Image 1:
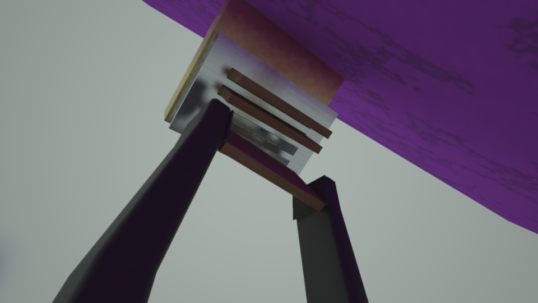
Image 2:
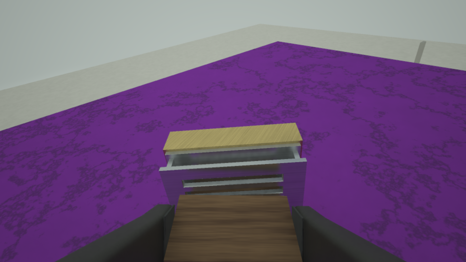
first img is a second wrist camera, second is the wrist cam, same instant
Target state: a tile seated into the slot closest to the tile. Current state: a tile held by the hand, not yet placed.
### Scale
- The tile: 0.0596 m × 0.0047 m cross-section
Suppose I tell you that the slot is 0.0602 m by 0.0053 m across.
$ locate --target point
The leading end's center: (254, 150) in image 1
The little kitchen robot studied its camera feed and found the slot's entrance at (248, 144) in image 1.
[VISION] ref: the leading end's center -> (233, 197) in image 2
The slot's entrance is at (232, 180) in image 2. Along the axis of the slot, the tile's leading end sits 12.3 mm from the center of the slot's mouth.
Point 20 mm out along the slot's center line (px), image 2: (232, 207)
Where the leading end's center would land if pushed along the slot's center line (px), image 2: (233, 182)
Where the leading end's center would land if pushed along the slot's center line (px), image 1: (248, 142)
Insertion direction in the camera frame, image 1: [-0.32, -0.35, 0.88]

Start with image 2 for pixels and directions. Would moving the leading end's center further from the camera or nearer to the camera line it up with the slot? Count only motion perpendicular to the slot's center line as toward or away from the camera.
Nearer
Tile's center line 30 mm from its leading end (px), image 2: (233, 248)
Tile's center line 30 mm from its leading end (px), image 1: (272, 173)
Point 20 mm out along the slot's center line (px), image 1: (257, 157)

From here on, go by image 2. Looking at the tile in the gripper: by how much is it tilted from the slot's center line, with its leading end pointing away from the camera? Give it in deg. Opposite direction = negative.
0

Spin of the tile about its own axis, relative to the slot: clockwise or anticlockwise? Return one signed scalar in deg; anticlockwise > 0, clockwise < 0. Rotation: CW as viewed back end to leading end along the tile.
-6
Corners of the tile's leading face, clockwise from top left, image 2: (179, 194), (286, 195), (285, 201), (180, 200)
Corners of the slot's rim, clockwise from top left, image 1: (204, 117), (289, 161), (284, 168), (199, 125)
